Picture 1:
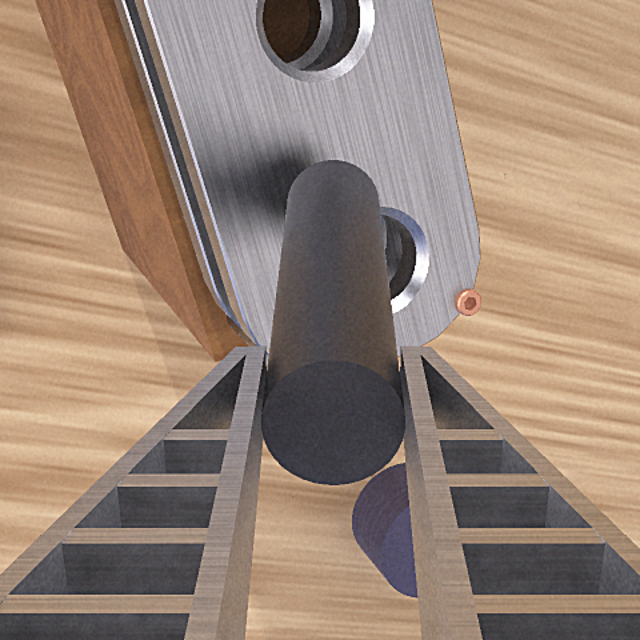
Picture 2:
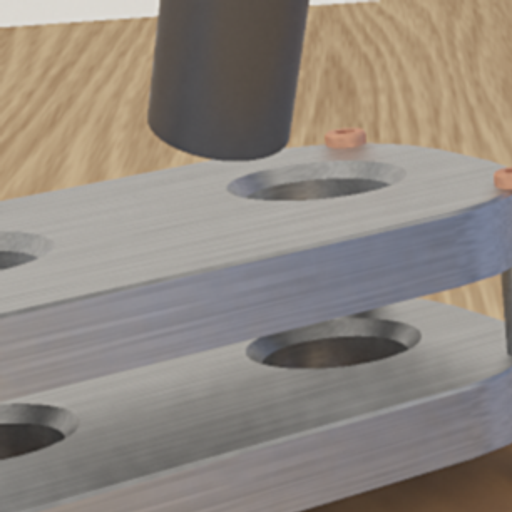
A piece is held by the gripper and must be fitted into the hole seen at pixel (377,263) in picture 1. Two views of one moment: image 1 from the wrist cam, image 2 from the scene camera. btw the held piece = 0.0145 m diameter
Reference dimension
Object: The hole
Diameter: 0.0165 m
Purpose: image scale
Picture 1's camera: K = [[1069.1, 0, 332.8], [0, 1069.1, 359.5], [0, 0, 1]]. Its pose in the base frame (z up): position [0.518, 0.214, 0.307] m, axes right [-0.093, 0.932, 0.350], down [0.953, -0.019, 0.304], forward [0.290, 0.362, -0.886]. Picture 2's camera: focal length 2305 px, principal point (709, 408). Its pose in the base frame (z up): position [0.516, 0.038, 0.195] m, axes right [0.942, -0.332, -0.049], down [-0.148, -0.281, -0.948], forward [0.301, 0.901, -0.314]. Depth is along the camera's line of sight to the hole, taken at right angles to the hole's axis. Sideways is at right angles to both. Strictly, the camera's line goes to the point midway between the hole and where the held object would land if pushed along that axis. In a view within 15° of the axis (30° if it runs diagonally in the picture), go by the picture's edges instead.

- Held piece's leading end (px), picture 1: (333, 204)
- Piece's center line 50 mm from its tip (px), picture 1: (333, 344)
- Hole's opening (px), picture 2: (317, 180)
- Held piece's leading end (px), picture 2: (219, 126)
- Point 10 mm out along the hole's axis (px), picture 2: (307, 90)
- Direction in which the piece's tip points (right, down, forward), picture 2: [-0.23, 0.81, 0.54]
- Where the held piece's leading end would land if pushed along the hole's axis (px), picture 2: (229, 216)
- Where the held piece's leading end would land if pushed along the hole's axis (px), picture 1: (313, 194)
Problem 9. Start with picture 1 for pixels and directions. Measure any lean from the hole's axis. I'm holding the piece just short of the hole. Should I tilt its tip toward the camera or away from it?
Toward the camera.
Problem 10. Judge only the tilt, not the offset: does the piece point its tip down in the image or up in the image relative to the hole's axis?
Up
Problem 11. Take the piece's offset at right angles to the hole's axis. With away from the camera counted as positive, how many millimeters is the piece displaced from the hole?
-16.5 mm
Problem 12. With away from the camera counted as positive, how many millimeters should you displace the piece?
16.5 mm
